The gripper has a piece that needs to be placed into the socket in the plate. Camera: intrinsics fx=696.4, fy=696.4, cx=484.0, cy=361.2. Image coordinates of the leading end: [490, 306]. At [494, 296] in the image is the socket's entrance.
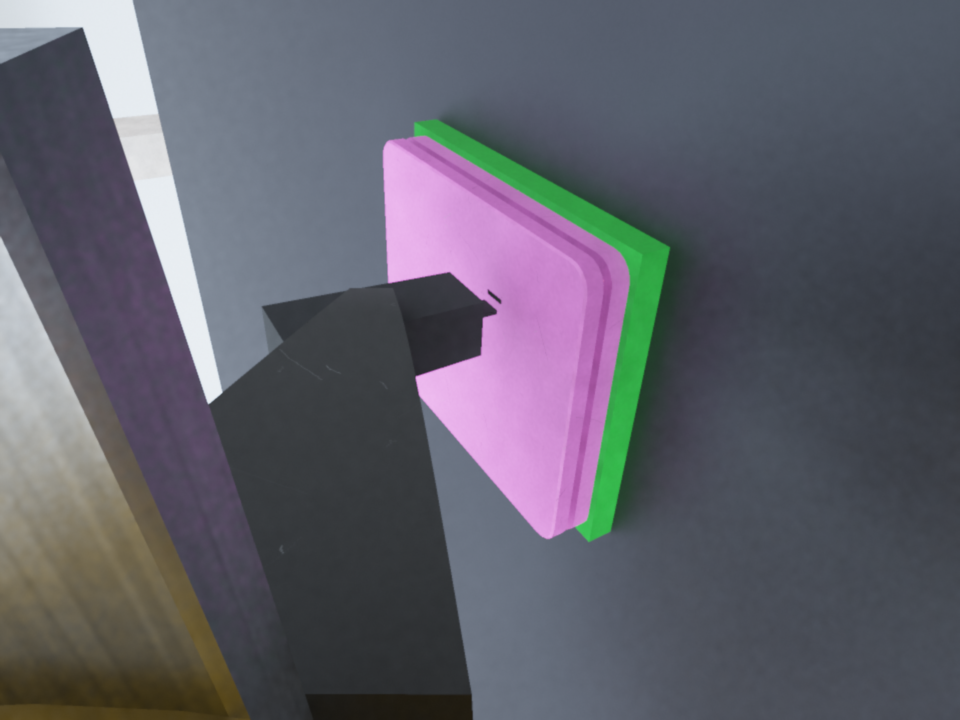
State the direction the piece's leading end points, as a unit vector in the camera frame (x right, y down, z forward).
[0.86, -0.25, 0.44]

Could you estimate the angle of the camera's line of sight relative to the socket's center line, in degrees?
60.9 degrees

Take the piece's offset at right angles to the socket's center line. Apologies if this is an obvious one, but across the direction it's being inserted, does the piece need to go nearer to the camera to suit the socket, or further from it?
further

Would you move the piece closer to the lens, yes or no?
No

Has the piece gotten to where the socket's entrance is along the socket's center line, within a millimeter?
No

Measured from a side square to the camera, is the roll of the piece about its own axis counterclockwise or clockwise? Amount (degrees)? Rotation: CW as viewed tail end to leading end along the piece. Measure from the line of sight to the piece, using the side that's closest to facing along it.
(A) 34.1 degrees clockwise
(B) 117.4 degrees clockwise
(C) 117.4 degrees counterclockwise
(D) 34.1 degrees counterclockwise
A

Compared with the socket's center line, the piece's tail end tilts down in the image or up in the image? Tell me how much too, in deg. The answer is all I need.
Up, 1.1 degrees

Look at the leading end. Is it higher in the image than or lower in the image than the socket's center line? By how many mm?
Lower, 2 mm

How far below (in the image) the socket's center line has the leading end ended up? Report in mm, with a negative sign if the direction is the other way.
2

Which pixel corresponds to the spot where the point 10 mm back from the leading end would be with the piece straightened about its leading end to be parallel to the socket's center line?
[440, 320]

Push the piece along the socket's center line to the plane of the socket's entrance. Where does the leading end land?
[504, 303]

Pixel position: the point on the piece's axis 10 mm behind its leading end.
[439, 319]

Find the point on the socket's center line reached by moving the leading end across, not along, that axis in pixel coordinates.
[481, 300]

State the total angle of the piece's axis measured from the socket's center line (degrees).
1.4 degrees
